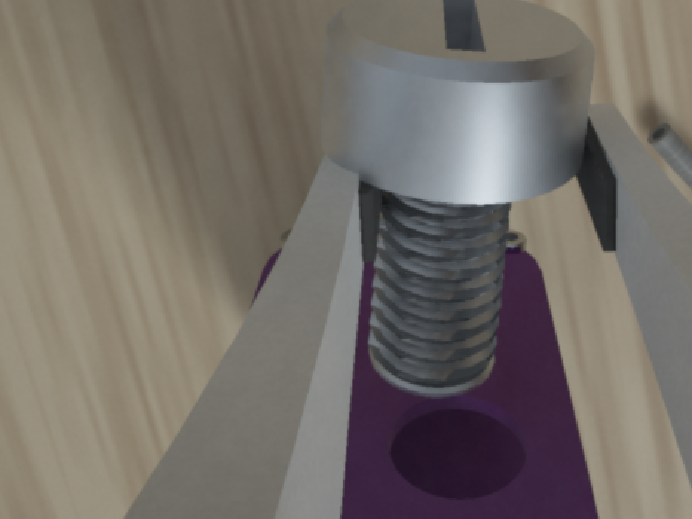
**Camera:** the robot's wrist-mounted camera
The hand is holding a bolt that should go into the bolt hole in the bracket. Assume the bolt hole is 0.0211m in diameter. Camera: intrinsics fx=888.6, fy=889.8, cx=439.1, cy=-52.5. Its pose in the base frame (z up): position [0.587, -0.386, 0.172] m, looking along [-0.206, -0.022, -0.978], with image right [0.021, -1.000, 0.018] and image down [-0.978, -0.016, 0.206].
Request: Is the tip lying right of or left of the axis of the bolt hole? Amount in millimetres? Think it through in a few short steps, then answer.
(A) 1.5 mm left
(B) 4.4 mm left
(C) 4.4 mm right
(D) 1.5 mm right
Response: Tip at [431, 356], bolt hole at [457, 443]
Gap along the axis ≈ 12.1 mm
Pushed straight in, it lands at [429, 424]
Its miss has a component of 28.3 px left
Scale that way ≈ 6.48 px/mm
Offset = 28.3 / 6.48 = 4.4 mm
So: B

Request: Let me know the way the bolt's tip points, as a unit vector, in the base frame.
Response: [-1.00, 0.06, 0.00]

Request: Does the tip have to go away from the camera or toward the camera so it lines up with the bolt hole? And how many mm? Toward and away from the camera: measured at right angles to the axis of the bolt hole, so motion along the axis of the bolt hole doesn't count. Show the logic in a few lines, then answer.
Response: Tip at [431, 356], bolt hole at [457, 443]
Gap along the axis ≈ 12.1 mm
Pushed straight in, it lands at [429, 424]
Its miss has a component of 17.7 px away from the camera
Scale that way ≈ 4.8 px/mm
Offset = 17.7 / 4.8 = 3.7 mm
So: 3.7 mm toward

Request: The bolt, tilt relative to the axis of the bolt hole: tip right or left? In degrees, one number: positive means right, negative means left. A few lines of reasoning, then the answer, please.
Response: Tip at [431, 356]
50 mm back along its center line: [459, 45]
If it were straight, that would be at [437, 44]
The difference has a component of 21.7 px right
At about 7.04 px/mm, that's 21.7 / 7.04 = 3.1 mm
Its tail end leans asin(3.1 / 50) = 4° that way, so its tip points left
So: -4

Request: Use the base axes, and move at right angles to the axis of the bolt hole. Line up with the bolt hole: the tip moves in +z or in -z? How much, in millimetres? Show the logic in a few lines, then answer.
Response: Move right ≈ 4.4 mm, along [0.00, -1.00, 0.04]
Move away from the camera ≈ -3.7 mm, along [0.00, -0.04, -1.00]
z: 4.4 × 0.04 + -3.7 × -1.0 = 3.9 mm
So: 3.9 mm +z

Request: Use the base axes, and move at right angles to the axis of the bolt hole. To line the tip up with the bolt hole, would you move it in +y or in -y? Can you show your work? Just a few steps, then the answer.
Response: Move right ≈ 4.4 mm, along [0.00, -1.00, 0.04]
Move away from the camera ≈ -3.7 mm, along [0.00, -0.04, -1.00]
y: 4.4 × -1.0 + -3.7 × -0.04 = -4.3 mm
So: -y
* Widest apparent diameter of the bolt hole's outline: 138 px
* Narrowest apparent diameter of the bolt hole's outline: 104 px
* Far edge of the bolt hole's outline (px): [457, 395]
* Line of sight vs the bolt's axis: 54°
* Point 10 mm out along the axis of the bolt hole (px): [459, 385]
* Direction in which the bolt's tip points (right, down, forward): [-0.08, 0.98, 0.21]
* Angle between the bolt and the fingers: 90°
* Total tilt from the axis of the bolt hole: 4°
